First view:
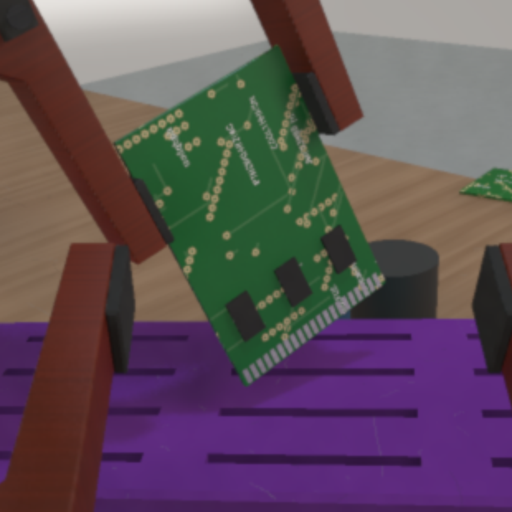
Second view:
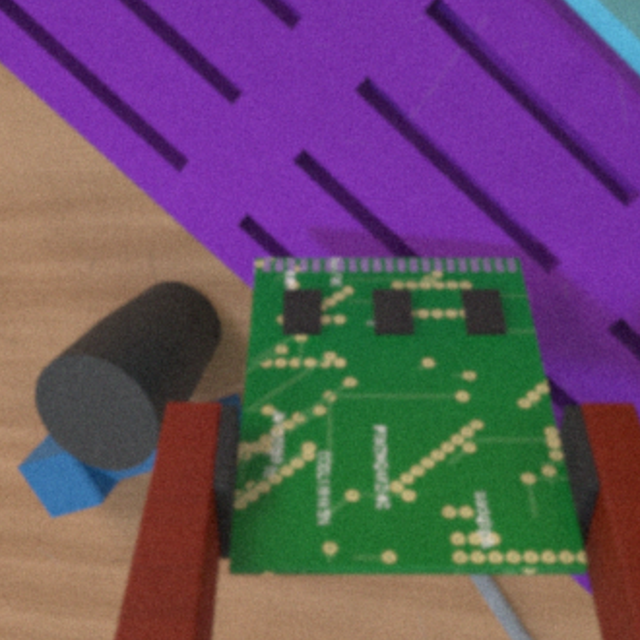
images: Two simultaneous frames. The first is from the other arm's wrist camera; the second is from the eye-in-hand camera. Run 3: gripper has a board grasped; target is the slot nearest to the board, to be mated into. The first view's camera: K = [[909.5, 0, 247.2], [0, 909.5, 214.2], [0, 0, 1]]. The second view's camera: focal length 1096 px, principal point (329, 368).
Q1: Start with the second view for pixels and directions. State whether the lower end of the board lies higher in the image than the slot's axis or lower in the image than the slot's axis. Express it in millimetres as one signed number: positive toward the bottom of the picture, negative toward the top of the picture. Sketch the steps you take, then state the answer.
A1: Leading end at (387, 261), slot at (393, 242)
Gap along the axis ≈ 12.9 mm
Pushed straight in, it lands at (406, 230)
Its miss has a component of 14.2 px toward the top of the picture
Scale that way ≈ 5.2 px/mm
Offset = 14.2 / 5.2 = 2.7 mm
So: -2.7
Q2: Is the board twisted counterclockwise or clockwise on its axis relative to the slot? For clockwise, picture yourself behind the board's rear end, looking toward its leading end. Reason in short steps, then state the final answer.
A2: Across its leading end, its midline runs from (257, 261) to (516, 261)
Matched to the slot, that would run from (282, 193) to (482, 322)
So it's rolled about 38° counterclockwise
So: Counterclockwise
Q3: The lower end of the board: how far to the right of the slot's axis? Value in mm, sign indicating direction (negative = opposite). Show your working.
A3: Leading end at (387, 261), slot at (393, 242)
Gap along the axis ≈ 12.9 mm
Pushed straight in, it lands at (406, 230)
Its miss has a component of 13.4 px right
Scale that way ≈ 5.54 px/mm
Offset = 13.4 / 5.54 = 2.4 mm
So: +2.4
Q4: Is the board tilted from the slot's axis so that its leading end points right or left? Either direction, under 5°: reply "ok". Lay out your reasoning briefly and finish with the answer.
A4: Leading end at (387, 261)
50 mm back along its center line: (402, 485)
If it were straight, that would be at (284, 423)
The difference has a component of 113.2 px right
At about 7.47 px/mm, that's 113.2 / 7.47 = 15.2 mm
Its rear end leans asin(15.2 / 50) = 18° that way, so its leading end points left
So: Left
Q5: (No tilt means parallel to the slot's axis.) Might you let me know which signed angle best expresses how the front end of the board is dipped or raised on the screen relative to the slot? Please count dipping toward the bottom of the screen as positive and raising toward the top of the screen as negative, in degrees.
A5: -10°
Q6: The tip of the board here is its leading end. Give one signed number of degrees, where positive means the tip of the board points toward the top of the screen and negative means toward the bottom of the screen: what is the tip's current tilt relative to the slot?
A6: 10
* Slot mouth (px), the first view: (320, 372)
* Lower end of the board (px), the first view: (316, 332)
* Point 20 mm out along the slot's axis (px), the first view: (316, 299)
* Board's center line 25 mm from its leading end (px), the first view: (273, 245)
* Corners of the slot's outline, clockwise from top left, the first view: (231, 368), (414, 368), (414, 375), (229, 375)
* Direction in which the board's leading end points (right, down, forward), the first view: [0.42, 0.84, 0.33]
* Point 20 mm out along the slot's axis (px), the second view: (360, 292)
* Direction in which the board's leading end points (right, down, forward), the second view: [0.00, -0.66, 0.75]
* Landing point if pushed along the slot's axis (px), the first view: (319, 380)
